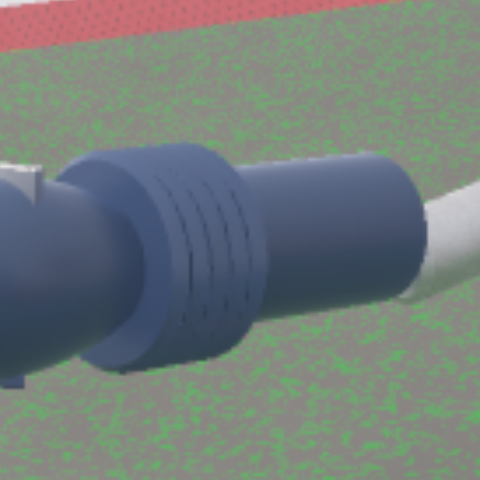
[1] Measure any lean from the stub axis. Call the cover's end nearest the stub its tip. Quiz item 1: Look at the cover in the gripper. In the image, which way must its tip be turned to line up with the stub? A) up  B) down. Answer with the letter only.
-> A
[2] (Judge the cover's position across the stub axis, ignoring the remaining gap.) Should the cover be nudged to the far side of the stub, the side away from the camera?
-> Yes
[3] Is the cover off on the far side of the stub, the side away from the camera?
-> No
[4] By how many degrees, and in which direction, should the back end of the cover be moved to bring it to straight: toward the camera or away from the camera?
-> 4.0°, away from the camera
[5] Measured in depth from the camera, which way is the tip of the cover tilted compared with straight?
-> Away from the camera
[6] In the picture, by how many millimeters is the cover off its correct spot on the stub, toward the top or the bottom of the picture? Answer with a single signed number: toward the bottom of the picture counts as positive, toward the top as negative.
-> -4.1 mm
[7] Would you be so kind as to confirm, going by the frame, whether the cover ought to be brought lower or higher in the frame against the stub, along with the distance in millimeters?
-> Lower, 4.1 mm
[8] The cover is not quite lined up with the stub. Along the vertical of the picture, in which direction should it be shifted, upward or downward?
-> Downward
